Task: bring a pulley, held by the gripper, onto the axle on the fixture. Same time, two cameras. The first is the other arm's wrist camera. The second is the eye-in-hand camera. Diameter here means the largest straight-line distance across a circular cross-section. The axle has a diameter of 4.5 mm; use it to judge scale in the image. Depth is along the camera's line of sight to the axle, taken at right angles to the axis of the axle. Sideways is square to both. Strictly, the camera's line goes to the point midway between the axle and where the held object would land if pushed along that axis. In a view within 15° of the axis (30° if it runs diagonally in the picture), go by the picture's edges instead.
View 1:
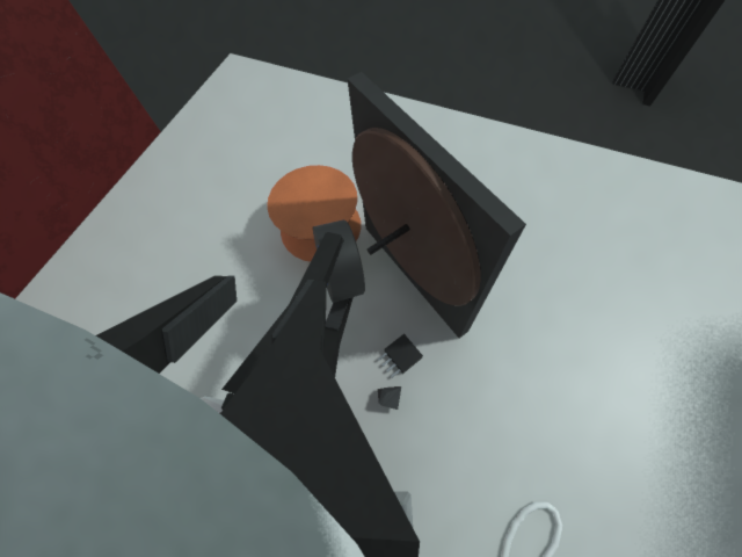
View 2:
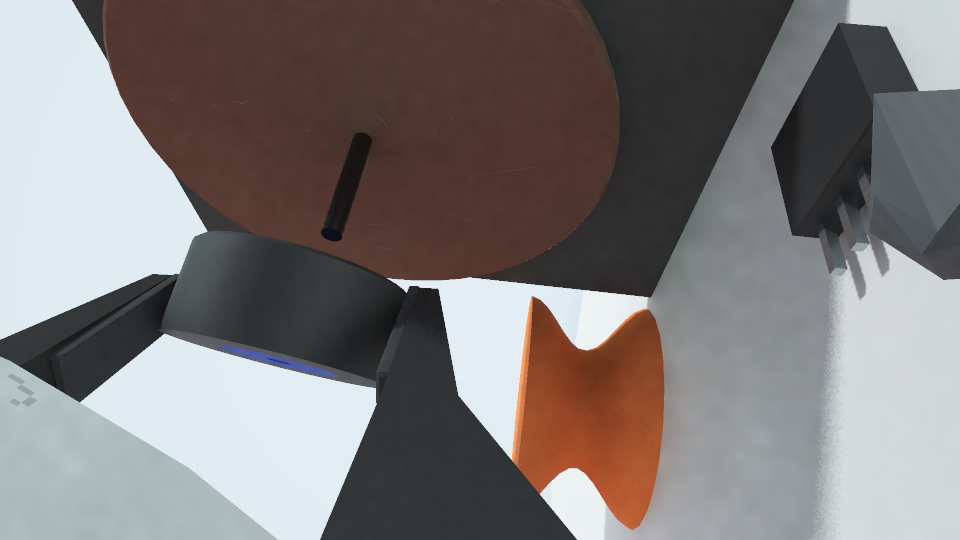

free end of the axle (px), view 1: (368, 251)
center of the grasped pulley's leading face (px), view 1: (354, 257)
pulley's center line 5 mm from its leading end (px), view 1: (345, 259)
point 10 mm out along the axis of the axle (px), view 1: (354, 261)
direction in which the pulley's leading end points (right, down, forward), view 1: [0.94, -0.25, 0.22]
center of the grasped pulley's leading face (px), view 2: (307, 273)
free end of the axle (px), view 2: (331, 234)
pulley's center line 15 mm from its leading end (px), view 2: (284, 344)
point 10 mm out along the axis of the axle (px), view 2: (318, 274)
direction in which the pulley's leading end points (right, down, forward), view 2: [0.22, -0.94, 0.27]
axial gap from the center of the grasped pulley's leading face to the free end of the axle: 9 mm
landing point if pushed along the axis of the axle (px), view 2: (319, 236)
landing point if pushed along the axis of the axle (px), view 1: (367, 248)

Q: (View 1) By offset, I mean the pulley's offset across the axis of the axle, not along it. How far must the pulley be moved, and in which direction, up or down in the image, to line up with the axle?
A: 2 mm down

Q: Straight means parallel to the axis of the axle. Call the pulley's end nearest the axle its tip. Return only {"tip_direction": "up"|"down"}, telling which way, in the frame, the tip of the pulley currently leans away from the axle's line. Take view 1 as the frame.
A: {"tip_direction": "down"}

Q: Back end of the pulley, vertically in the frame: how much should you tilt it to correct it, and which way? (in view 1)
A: 18.2°, down

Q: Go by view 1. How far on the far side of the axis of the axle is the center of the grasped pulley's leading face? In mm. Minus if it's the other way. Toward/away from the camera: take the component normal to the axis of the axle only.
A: -2

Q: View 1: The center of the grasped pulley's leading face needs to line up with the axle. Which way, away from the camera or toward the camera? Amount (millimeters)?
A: away, 2 mm

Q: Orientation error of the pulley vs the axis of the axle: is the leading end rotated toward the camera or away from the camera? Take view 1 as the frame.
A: toward

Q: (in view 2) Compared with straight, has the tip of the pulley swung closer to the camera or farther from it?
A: closer
